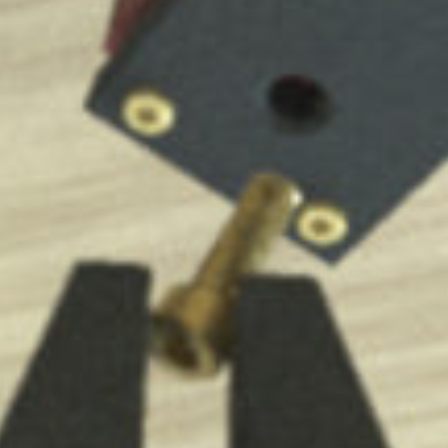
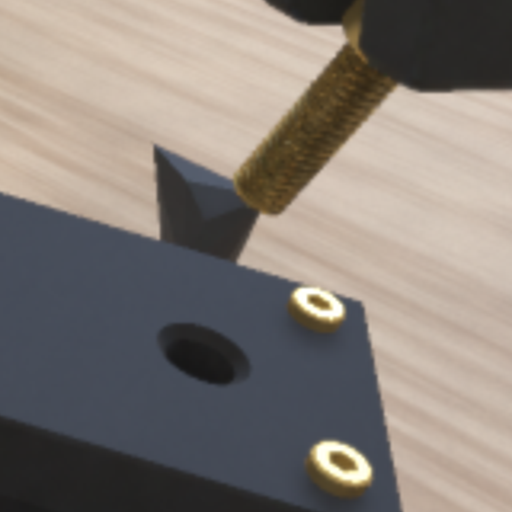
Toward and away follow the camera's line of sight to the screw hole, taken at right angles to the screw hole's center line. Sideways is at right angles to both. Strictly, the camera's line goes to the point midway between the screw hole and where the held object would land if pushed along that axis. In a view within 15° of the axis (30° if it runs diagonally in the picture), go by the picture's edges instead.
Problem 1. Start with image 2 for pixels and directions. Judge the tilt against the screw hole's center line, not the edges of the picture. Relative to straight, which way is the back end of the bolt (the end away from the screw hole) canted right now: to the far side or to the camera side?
Camera side
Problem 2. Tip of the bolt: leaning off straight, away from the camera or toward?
Away
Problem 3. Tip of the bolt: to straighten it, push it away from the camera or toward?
Toward
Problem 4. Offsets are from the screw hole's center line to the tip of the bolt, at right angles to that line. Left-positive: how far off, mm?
1 mm
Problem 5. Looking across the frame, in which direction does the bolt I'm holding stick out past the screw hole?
To the left.
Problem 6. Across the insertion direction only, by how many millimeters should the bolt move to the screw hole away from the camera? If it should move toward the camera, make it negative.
+1 mm
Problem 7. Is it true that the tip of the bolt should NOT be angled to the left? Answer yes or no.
yes
